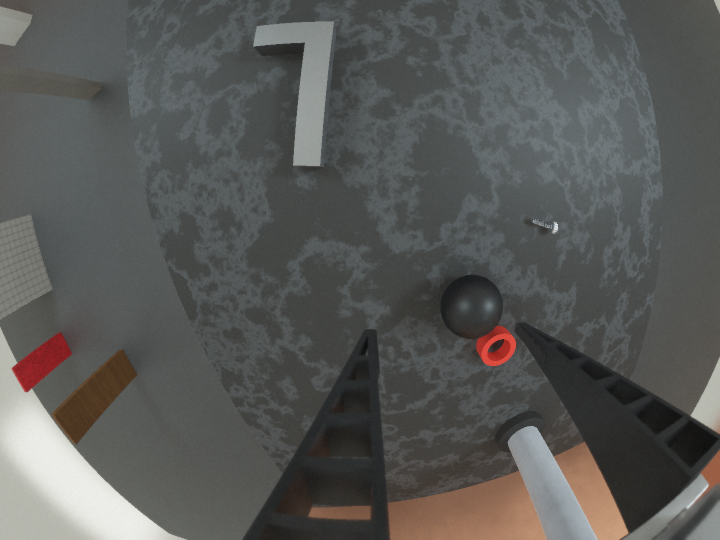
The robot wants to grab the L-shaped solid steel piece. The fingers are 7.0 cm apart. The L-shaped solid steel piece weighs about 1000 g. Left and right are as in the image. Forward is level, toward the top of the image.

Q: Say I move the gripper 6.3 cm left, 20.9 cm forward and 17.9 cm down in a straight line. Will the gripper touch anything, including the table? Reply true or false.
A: true
